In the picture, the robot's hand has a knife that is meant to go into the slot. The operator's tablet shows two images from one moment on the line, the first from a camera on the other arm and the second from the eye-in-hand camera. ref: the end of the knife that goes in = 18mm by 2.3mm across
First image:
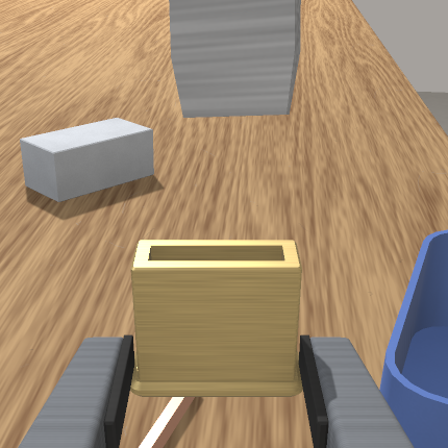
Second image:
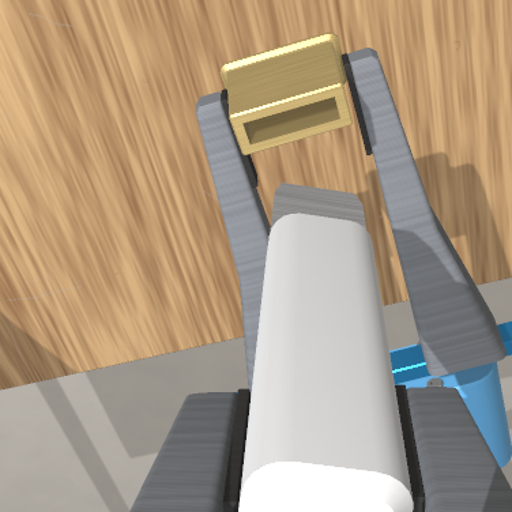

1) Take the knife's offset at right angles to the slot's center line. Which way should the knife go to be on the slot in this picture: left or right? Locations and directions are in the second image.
left
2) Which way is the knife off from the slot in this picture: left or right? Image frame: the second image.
right
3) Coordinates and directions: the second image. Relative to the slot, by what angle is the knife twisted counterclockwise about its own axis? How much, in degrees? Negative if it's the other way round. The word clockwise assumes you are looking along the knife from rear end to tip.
-24
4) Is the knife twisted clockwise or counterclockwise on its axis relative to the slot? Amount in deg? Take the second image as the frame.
24 degrees clockwise
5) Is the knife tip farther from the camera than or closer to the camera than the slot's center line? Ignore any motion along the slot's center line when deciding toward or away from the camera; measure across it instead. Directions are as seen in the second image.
Farther
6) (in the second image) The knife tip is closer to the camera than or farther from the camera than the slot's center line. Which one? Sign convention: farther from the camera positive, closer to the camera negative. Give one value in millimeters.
4
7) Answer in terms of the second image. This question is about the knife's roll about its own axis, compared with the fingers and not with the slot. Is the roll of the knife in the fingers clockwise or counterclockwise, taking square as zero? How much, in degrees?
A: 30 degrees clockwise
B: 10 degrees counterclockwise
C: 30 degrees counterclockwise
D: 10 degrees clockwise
D
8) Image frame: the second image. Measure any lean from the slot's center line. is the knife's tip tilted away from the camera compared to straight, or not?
yes
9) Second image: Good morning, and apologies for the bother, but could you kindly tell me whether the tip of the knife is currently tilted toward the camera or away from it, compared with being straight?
Away
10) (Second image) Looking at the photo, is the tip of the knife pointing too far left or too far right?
It's pointing too far right.
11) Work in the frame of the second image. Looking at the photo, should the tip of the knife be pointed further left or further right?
It should be pointed further left.
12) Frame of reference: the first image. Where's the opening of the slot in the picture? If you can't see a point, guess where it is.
(216, 253)
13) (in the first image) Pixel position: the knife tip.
(234, 116)
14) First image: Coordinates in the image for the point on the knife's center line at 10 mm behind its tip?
(233, 38)
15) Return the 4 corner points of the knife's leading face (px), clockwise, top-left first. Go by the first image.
(183, 117), (286, 114), (289, 114), (186, 117)
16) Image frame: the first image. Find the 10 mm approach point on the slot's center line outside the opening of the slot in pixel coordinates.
(216, 193)
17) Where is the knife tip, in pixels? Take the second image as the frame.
(317, 190)
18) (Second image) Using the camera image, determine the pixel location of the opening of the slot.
(291, 121)
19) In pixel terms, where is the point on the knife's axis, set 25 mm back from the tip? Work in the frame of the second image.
(318, 232)
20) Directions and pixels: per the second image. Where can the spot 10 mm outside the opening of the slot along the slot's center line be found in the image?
(295, 144)
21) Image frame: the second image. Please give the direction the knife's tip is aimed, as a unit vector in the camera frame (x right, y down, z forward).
[0.00, -0.49, 0.87]
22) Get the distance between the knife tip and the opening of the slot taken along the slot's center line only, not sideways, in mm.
23
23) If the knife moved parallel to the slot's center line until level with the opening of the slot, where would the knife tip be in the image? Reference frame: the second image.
(307, 134)
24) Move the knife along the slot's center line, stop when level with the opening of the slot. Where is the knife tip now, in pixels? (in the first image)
(233, 265)
